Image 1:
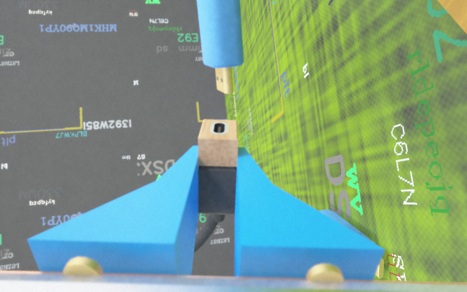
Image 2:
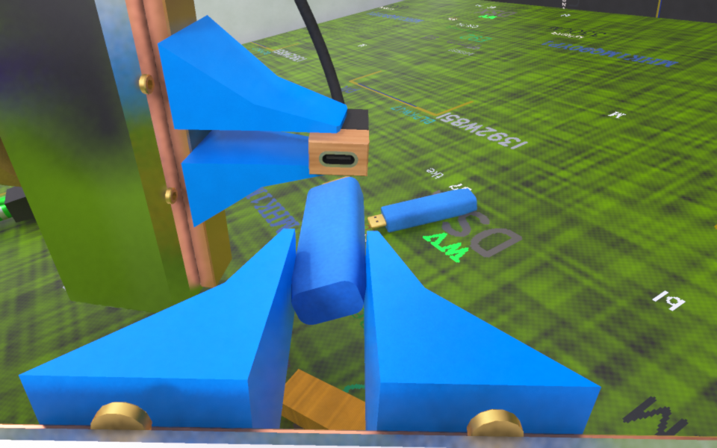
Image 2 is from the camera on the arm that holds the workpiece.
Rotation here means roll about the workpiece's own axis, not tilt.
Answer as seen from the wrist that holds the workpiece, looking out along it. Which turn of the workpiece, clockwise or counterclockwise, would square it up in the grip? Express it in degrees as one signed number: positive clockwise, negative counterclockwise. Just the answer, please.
20.6

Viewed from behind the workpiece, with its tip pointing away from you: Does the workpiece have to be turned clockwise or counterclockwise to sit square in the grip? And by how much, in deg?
20.6° clockwise

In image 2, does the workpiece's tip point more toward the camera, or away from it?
Away
